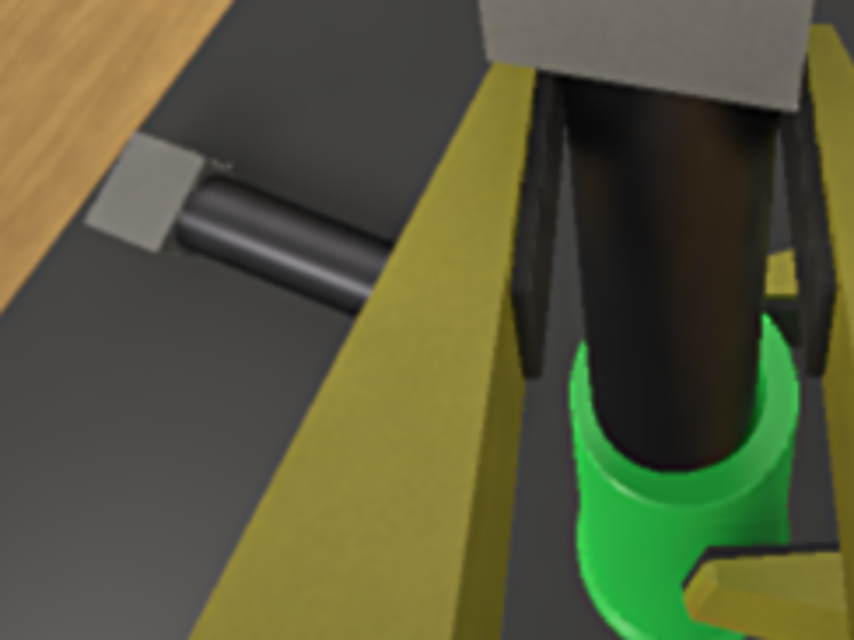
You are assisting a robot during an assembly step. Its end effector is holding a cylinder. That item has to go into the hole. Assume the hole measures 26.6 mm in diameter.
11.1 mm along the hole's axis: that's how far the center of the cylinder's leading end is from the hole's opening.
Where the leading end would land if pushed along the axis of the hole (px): (674,428)
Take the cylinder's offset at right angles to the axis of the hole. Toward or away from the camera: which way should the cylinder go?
Away from the camera
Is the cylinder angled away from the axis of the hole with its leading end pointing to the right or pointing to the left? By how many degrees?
0 degrees
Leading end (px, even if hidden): (673,391)
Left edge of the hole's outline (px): (602,383)
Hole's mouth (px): (684,384)
